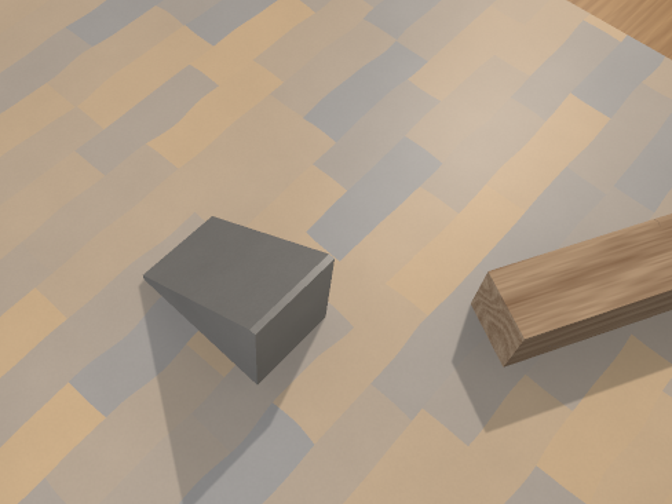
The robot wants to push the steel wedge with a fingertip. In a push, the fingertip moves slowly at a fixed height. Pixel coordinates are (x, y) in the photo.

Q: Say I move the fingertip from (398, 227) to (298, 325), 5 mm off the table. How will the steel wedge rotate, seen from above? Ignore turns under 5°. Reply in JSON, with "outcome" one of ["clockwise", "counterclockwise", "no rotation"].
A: {"outcome": "clockwise"}
